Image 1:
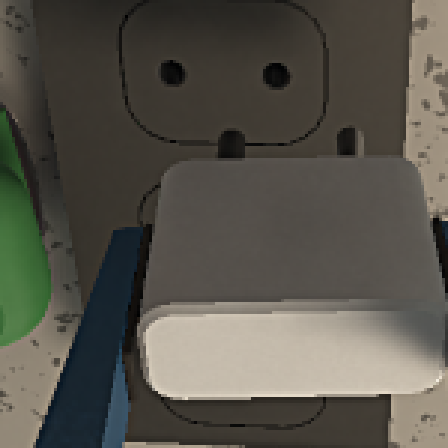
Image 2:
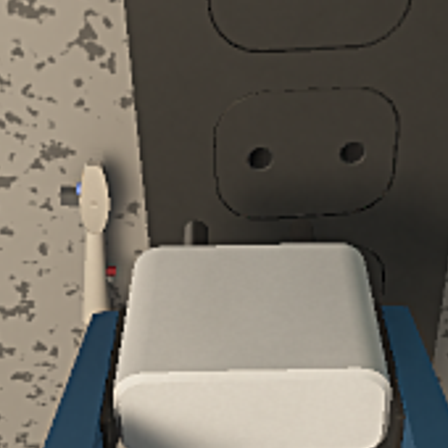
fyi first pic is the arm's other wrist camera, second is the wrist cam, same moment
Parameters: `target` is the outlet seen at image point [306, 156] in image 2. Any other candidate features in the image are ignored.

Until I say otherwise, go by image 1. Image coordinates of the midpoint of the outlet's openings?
(223, 74)
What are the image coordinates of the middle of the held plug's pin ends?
(291, 138)
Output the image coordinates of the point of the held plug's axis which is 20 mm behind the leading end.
(292, 213)
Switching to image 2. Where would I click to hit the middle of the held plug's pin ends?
(248, 228)
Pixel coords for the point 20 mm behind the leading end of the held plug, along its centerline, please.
(250, 294)
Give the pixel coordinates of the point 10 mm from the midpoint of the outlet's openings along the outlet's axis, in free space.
(314, 182)
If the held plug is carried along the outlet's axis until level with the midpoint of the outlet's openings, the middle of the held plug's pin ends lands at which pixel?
(237, 163)
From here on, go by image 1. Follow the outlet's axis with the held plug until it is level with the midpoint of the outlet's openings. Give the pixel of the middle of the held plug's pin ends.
(300, 73)
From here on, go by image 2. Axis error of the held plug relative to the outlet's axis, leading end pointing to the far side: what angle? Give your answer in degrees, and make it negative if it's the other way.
+3
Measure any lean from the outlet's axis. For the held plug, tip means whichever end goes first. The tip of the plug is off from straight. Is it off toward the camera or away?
away
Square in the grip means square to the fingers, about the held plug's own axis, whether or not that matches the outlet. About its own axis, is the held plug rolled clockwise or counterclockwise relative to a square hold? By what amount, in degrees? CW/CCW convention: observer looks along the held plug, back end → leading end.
0°
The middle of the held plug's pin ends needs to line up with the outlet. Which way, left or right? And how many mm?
14.0 mm right
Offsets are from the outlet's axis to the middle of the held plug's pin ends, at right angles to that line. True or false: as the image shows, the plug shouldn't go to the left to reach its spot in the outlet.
True
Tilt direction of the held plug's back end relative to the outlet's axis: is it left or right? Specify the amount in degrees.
4° left
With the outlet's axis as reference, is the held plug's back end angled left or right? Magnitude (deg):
4° left
